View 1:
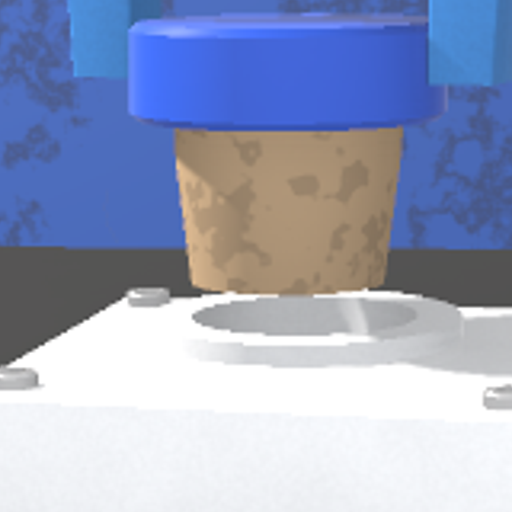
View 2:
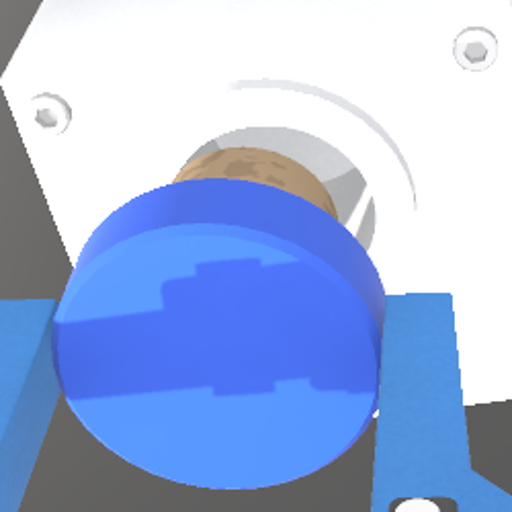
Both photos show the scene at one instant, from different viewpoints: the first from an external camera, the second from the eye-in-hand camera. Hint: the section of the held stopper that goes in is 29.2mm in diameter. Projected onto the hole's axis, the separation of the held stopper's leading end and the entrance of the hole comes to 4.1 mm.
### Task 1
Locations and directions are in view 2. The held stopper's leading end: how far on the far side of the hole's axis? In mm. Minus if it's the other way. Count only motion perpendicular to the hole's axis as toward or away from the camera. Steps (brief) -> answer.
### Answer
View 2: leading end at (250, 225), hole at (273, 215)
View 1: leading end at (287, 281), hole at (304, 315)
Let g be the gap along the axis, d the offset away from view 2's camera, and s the offset to the right in view 2
s ≈ -3.0 mm
In view 2 it looks 2.0 mm out along the axis: 0.55 g + 0.84 d + 0.01 s = 2.0
In view 1 it looks 4.4 mm out along the axis: 0.98 g - 0.14 d - 0.11 s = 4.4
Solving: g = 4.1 mm, d = -0.3 mm
Final answer: -0.3

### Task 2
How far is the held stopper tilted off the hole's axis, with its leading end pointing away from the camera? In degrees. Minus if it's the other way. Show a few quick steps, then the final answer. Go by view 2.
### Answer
If it were straight, the held stopper would be seen about 34° from end-on
It's seen about 33° from end-on
Its rear end leans 34 - 33 = 1° nearer to the camera, so its leading end points further from the camera
Final answer: +1
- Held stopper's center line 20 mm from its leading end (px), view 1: (287, 128)
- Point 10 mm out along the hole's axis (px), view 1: (303, 239)
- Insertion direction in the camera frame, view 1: [0.03, 0.97, 0.23]
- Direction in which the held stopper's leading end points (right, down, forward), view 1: [0.01, 0.98, 0.21]
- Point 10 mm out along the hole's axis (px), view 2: (266, 254)
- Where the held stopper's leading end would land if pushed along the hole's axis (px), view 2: (253, 209)
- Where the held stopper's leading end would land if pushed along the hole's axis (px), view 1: (287, 312)

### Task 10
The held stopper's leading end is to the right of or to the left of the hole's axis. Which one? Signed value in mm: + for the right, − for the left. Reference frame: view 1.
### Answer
-2.2

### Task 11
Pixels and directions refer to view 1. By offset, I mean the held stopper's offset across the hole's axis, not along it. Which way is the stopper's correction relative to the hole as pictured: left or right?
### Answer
Right
